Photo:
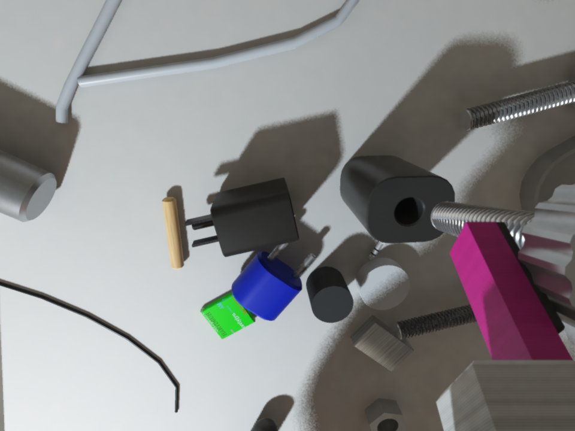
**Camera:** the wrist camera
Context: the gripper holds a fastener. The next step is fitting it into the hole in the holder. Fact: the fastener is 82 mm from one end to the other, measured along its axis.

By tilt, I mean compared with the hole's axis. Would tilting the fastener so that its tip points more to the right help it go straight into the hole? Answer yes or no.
no
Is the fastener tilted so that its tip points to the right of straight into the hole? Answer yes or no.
yes
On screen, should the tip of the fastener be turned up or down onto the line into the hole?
up
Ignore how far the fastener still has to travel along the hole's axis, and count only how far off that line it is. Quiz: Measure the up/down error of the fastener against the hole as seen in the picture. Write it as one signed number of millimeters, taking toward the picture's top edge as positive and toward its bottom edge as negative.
+7.0 mm
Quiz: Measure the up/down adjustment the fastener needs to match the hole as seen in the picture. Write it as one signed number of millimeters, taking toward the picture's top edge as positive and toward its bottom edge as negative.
-7.0 mm
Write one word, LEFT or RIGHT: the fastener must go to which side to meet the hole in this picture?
LEFT
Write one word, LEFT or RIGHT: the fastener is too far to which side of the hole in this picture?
RIGHT
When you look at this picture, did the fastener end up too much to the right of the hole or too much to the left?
right
